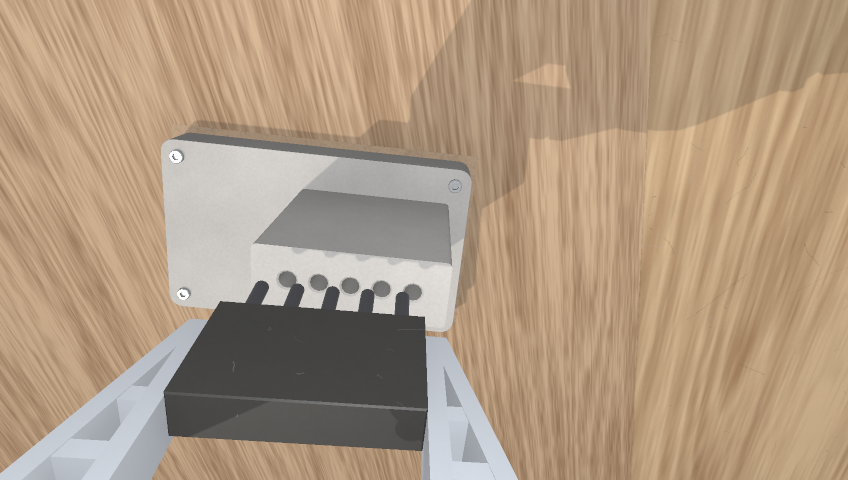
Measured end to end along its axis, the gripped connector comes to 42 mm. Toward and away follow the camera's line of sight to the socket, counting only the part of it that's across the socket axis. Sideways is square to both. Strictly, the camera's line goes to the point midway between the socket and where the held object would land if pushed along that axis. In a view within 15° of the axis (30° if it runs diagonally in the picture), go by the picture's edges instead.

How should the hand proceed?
Swing the gripped connector's rear end 3.8 deg left and 3.0 deg towards the camera, pivoting on its leading end. Move the gripped connector 3 mm right and 3 mm away from the camera. Then slide it straight in.
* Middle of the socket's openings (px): (350, 286)
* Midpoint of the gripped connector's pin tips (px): (332, 292)
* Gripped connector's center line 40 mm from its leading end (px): (299, 415)
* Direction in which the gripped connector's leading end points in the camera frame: [-0.03, -0.41, 0.91]
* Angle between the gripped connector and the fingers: 0.0 deg
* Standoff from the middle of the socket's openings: 12 mm
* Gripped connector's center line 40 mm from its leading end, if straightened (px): (287, 400)
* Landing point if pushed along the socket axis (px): (341, 270)
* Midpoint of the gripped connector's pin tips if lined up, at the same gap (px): (342, 309)
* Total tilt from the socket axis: 4.8 deg
